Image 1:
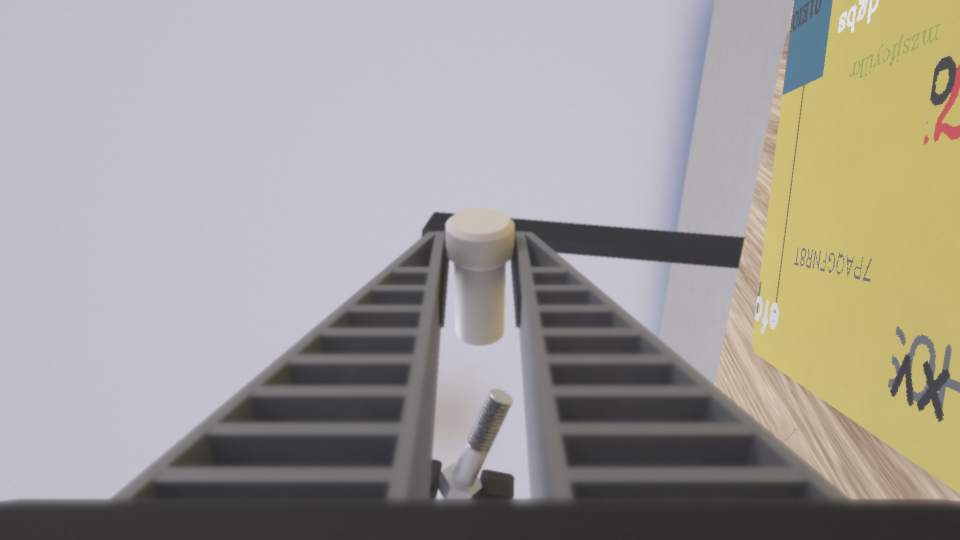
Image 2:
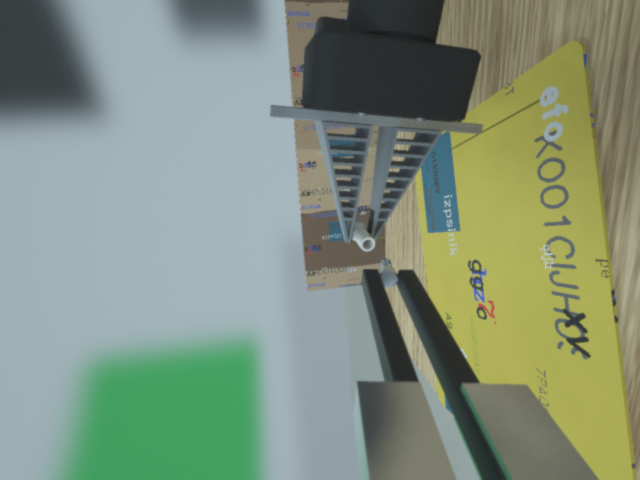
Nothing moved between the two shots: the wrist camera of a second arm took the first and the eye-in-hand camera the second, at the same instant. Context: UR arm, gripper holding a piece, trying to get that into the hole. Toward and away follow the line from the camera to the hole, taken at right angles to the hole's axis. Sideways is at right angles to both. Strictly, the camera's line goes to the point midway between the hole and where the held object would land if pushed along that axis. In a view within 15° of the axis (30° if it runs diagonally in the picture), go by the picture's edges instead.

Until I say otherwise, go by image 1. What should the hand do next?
Swing the piece's tail end 22° to the right and 12° away from the viewer, pivoting on its leading end. Shift the piece 5 mm to the left and 3 mm toward the viewer. Then guide it straight in.

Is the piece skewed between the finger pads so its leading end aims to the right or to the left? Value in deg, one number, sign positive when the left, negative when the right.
-10
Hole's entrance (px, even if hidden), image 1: [479, 330]
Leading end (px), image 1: [501, 395]
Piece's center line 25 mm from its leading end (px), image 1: [461, 481]
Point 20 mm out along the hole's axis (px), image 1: [479, 403]
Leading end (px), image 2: [386, 262]
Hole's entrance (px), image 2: [367, 244]
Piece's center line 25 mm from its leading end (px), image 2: [388, 276]
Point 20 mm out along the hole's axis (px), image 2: [379, 259]
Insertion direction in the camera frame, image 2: [-0.17, -0.39, 0.90]
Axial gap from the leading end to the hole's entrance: 20 mm
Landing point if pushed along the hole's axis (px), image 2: [374, 247]
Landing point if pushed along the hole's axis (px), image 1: [503, 324]

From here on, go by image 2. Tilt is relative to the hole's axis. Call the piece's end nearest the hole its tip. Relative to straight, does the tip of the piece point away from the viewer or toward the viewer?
away

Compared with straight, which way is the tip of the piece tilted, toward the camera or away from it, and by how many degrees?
Away from the camera, 23°

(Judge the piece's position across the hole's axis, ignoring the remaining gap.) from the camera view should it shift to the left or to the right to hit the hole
to the left

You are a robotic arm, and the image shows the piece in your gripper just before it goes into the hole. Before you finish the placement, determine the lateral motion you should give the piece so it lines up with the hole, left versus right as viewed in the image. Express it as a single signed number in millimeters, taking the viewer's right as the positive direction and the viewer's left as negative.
-2 mm
